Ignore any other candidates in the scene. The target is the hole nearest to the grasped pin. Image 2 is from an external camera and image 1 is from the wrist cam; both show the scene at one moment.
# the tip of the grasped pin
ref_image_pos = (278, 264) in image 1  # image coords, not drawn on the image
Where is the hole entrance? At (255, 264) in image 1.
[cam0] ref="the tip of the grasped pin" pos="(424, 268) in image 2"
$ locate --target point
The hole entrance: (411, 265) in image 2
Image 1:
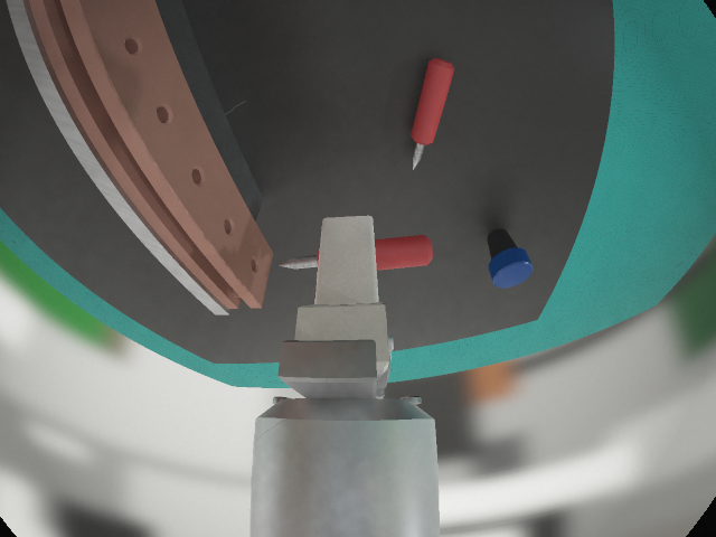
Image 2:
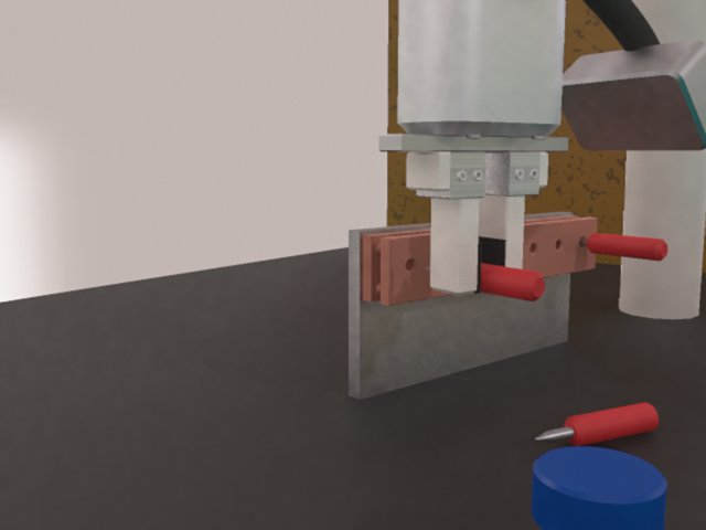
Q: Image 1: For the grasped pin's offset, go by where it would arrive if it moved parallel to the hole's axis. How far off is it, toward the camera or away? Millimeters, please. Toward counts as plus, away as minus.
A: -1.3 mm
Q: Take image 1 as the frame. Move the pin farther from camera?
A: No
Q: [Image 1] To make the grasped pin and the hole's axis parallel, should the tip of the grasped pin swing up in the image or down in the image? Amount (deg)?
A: 0°
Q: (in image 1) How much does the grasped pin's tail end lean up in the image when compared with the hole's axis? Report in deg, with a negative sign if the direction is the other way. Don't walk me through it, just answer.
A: 0
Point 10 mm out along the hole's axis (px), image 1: (277, 262)
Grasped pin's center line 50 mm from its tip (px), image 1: (408, 251)
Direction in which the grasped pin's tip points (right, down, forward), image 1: [-0.99, 0.10, 0.13]
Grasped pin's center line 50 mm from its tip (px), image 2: (520, 284)
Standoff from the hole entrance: 9.8 mm
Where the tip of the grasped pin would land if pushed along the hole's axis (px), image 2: (408, 265)
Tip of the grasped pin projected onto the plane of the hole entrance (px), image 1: (256, 267)
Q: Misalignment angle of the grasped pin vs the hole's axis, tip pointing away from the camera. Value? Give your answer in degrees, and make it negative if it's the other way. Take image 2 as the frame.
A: 0
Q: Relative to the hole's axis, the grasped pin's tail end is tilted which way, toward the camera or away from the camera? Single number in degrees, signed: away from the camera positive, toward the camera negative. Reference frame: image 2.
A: 0
